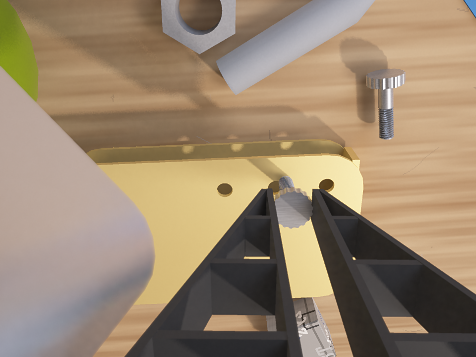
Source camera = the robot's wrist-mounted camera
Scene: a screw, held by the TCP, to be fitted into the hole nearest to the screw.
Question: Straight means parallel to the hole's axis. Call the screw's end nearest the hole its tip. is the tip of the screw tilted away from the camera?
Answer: yes

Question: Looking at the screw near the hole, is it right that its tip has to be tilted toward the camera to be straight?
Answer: Yes

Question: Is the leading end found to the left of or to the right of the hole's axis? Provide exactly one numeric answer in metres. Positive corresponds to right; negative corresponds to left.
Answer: +0.0045

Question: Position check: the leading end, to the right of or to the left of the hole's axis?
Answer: right

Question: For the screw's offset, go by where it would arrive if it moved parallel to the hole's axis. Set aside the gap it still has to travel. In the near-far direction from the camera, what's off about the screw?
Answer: It's too near the camera.
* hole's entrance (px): (275, 187)
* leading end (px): (285, 182)
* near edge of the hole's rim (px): (273, 181)
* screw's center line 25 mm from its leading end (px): (292, 207)
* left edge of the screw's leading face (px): (278, 184)
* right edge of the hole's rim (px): (283, 186)
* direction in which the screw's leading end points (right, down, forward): [0.02, -0.35, 0.94]
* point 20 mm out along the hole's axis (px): (281, 213)
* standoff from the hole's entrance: 0.0005 m
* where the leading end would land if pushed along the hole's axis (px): (285, 181)
